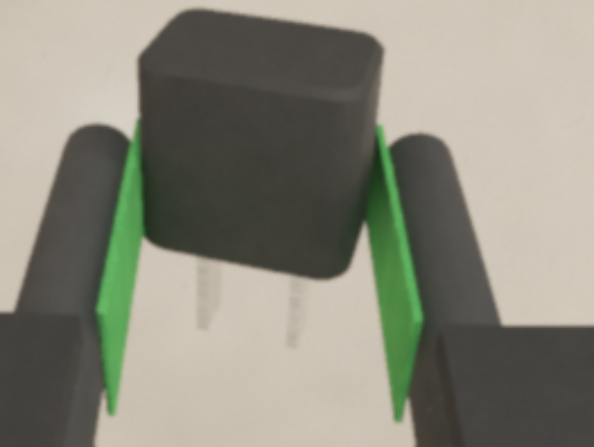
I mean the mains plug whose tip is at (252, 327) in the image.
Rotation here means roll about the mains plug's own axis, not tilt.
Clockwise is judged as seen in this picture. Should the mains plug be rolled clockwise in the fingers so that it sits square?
no
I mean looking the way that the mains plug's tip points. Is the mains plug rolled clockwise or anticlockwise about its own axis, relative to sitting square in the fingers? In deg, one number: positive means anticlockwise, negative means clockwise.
-15
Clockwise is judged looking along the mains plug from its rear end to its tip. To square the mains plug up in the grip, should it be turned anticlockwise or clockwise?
anticlockwise
